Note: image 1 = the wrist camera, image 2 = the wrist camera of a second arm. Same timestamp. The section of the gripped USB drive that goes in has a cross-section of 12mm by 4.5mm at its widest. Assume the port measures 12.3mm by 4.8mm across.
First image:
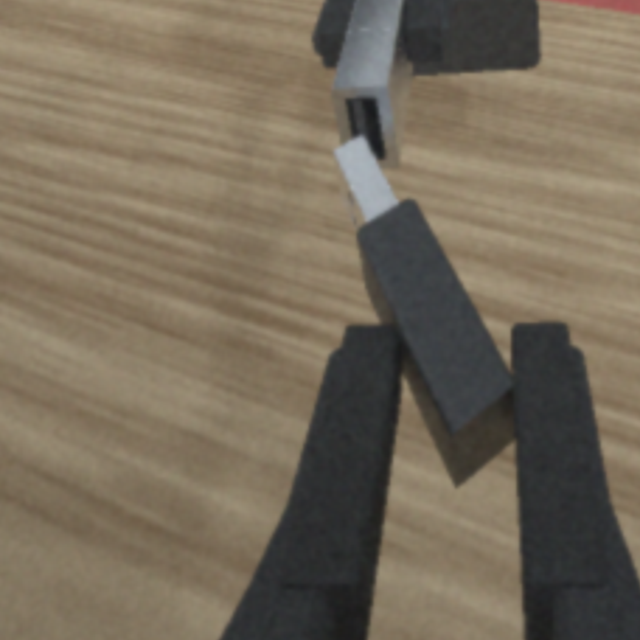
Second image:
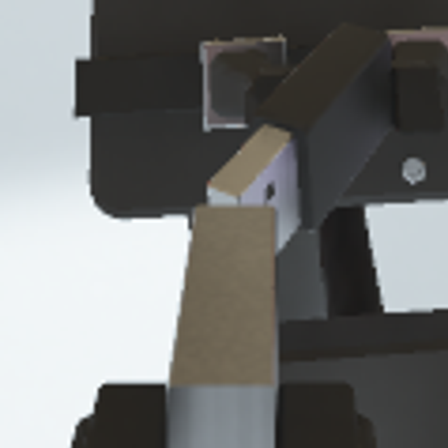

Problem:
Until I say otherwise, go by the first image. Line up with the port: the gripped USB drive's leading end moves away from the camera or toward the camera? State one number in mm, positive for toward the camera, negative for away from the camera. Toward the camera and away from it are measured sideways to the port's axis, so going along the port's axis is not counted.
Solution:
1.1

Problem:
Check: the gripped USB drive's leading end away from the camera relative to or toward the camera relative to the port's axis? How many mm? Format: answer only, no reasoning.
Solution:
away, 1.1 mm

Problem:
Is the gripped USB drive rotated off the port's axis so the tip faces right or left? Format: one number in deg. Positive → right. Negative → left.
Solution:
-33.2

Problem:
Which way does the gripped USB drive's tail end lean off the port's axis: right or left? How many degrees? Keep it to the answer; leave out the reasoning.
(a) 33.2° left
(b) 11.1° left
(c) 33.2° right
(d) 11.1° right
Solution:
c

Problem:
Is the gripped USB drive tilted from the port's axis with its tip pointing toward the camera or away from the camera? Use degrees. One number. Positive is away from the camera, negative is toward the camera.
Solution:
-0.8

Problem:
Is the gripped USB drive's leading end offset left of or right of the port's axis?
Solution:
left

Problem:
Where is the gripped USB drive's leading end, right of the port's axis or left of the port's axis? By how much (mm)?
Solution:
left, 1.0 mm
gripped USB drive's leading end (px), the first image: [351, 168]
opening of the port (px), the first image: [366, 129]
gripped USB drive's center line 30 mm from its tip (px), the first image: [459, 385]
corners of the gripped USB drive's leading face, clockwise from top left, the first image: [331, 149], [362, 133], [370, 185], [341, 201]
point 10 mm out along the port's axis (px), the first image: [354, 186]
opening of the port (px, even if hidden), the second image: [235, 282]
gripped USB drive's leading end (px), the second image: [226, 239]
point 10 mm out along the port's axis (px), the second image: [238, 226]
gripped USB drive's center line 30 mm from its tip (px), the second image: [350, 93]
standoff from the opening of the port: 6.2 mm
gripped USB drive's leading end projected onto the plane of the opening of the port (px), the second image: [223, 275]
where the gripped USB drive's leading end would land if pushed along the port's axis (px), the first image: [358, 134]
